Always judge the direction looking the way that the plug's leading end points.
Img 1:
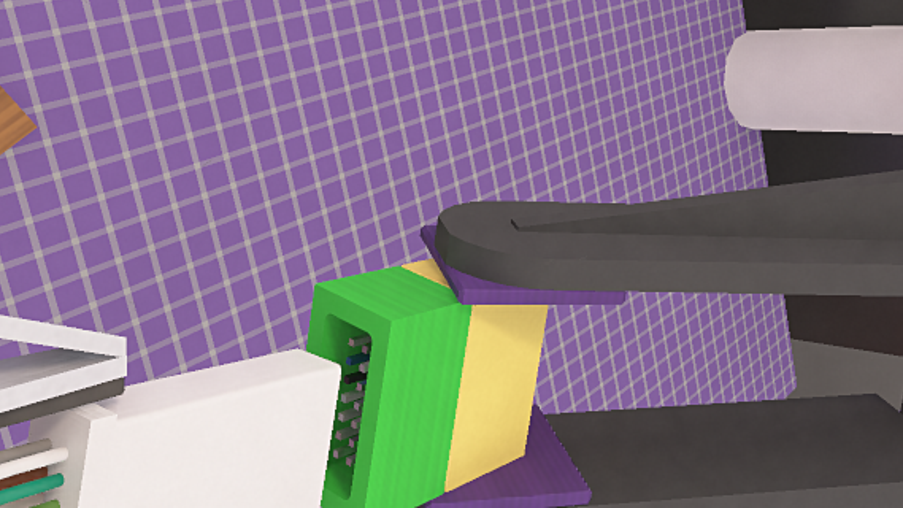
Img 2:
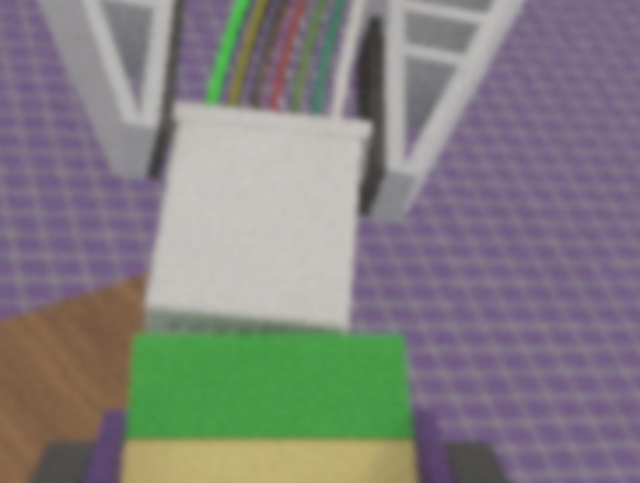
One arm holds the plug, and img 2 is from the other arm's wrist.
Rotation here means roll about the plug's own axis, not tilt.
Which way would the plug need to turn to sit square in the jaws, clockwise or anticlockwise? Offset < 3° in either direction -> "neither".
Anticlockwise
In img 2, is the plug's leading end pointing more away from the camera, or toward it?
Toward
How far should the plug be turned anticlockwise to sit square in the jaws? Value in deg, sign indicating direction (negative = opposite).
9
